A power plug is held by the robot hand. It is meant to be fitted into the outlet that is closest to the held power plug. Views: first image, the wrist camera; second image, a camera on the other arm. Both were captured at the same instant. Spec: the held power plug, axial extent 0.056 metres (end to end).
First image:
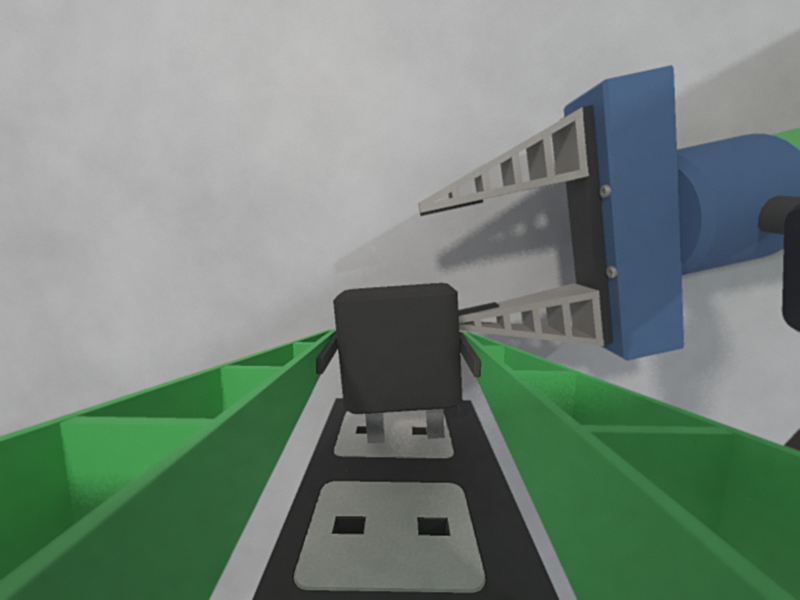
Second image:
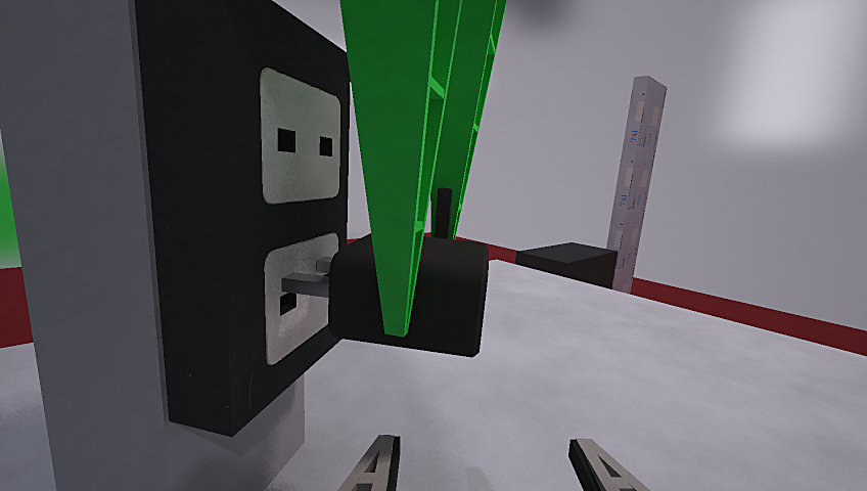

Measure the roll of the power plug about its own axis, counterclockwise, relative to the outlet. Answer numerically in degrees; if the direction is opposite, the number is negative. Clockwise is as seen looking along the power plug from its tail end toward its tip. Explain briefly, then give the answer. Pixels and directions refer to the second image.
Across its tip, its midline runs from (304, 278) to (304, 265)
Matched to the outlet, that would run from (304, 278) to (304, 265)
So it's rolled about 0°
So: 0

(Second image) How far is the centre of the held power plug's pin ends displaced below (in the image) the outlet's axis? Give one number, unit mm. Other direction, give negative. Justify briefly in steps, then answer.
Tip at (304, 271), outlet at (308, 291)
Gap along the axis ≈ 1.4 mm
Pushed straight in, it lands at (300, 271)
Its miss has a component of 18.9 px toward the top of the picture
Scale that way ≈ 3.15 px/mm
Offset = 18.9 / 3.15 = 6.0 mm
So: -6.0

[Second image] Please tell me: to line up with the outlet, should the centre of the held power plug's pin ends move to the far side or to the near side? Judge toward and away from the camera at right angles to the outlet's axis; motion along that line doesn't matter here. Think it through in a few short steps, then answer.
The second image: tip at (304, 271), outlet at (308, 291)
The first image: tip at (406, 438), outlet at (394, 430)
Let g be the gap along the axis, d the offset away from the second image's camera, and s the offset downward in the second image
s ≈ -6.0 mm
In the second image it looks -2.2 mm out along the axis: 0.87 g + 0.49 d + 0.01 s = -2.2
In the first image it looks 4.4 mm across the axis (right is positive): -0.94 d + 0.34 s = 4.4
Solving: g = 1.4 mm, d = -6.9 mm
So: Far side

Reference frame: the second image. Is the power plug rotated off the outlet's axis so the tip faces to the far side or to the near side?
Near side

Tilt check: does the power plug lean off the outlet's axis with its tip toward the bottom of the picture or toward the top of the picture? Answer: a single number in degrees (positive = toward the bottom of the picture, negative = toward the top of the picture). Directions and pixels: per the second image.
1
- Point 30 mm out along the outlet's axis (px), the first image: (395, 357)
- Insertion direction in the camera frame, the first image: [-0.02, 0.99, 0.16]
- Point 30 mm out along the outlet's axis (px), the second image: (394, 304)
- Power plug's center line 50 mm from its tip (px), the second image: (463, 291)
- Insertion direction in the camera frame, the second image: [-0.97, -0.11, 0.22]
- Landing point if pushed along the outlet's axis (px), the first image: (406, 441)
